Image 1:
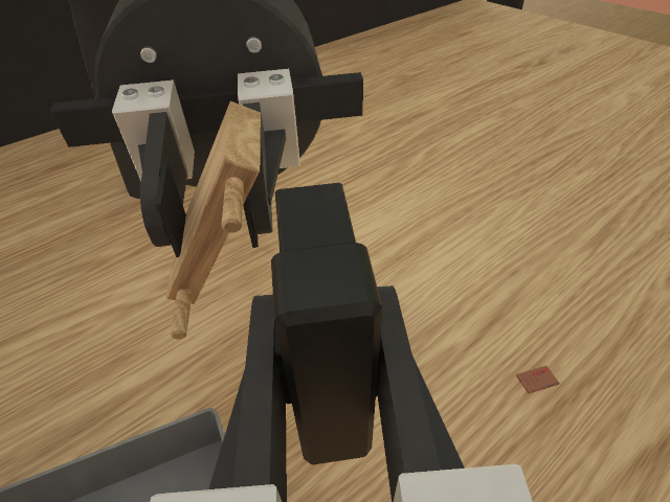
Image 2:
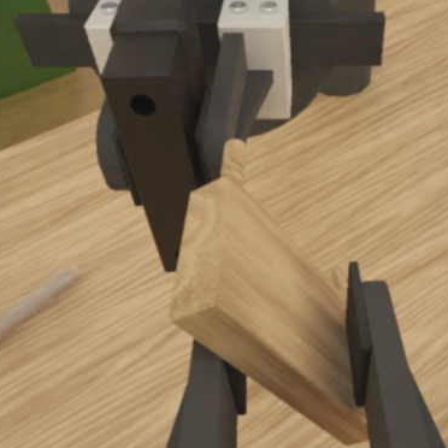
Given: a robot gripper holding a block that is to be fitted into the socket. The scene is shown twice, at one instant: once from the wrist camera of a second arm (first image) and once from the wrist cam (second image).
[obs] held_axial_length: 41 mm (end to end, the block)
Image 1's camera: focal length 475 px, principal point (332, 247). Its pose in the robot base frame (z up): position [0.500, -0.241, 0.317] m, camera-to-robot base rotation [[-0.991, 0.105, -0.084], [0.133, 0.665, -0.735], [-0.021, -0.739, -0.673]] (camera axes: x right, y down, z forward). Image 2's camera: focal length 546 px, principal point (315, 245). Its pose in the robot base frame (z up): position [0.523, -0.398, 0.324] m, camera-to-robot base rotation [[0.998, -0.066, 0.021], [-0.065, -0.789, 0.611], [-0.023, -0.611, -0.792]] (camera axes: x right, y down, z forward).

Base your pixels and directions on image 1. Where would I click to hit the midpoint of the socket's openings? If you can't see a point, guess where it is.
(316, 279)
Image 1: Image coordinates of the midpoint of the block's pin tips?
(201, 288)
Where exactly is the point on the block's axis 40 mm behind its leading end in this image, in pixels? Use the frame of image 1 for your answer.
(214, 182)
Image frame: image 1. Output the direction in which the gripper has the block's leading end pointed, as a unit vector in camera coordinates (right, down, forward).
[0.10, 0.72, -0.69]
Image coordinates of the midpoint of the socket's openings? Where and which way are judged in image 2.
(166, 190)
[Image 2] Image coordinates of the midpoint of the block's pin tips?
(294, 213)
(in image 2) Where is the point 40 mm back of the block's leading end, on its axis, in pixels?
(294, 384)
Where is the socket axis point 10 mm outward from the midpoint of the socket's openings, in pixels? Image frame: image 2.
(161, 224)
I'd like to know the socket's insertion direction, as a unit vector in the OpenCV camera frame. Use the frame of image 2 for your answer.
[-0.06, -0.74, 0.67]
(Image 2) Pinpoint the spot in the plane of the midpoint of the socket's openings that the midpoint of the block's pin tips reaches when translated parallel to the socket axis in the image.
(293, 198)
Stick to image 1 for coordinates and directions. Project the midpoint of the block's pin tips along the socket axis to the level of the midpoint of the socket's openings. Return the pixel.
(200, 305)
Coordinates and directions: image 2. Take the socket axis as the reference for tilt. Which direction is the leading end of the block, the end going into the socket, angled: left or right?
right
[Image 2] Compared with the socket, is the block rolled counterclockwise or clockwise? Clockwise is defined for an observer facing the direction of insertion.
Counterclockwise
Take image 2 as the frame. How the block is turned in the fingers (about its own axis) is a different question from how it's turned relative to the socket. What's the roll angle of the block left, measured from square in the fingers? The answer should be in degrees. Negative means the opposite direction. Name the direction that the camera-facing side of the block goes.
29
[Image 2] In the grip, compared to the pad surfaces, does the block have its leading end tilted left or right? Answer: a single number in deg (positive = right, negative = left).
3
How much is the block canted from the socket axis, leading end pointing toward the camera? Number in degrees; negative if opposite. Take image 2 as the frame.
1
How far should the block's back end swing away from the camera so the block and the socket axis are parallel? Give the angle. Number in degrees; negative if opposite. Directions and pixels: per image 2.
-1
